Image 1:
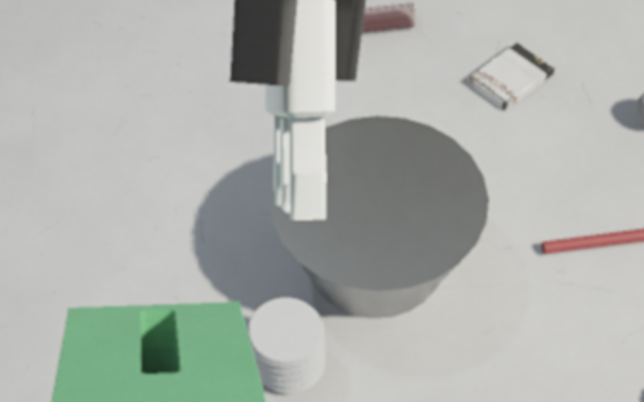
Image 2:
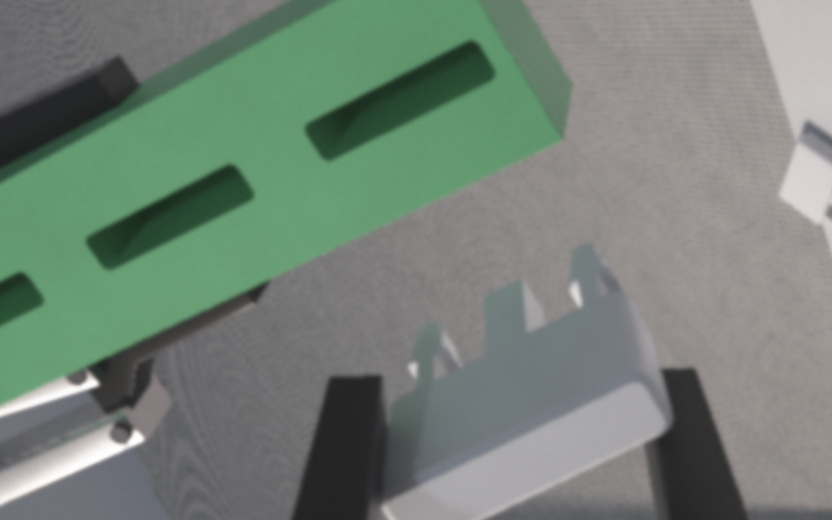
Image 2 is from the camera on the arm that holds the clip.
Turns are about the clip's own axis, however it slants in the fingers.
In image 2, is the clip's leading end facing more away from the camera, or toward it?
Away
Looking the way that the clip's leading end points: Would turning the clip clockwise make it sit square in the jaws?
Yes
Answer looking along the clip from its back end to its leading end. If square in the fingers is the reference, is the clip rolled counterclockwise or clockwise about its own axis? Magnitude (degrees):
Counterclockwise, 27°
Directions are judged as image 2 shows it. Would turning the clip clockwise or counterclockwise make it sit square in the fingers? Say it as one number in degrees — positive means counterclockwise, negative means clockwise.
-27
